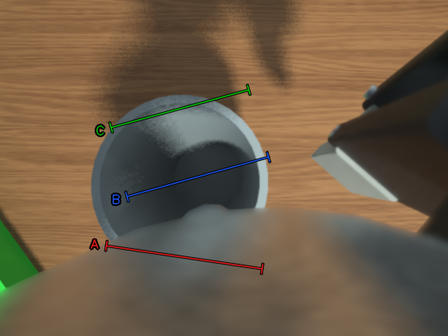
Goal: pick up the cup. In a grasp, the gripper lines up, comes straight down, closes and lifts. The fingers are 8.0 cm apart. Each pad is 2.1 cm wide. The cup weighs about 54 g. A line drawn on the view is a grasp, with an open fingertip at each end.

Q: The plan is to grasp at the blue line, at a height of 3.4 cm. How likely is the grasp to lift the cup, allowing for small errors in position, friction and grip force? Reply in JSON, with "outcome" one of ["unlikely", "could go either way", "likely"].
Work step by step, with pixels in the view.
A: Open fingertips: (127, 196) and (268, 157)
Way in: clear.
The fingers overlap it by 4.7 cm from their tips.
Width at the pads: 7.1 cm
Once gripped, the pads press on it head-on.
Weight: about 54 g
Center of mass: (198, 178), 0.2 cm horizontally from the middle of where it's gripped
The pads can hold that.
Answer: {"outcome": "likely"}
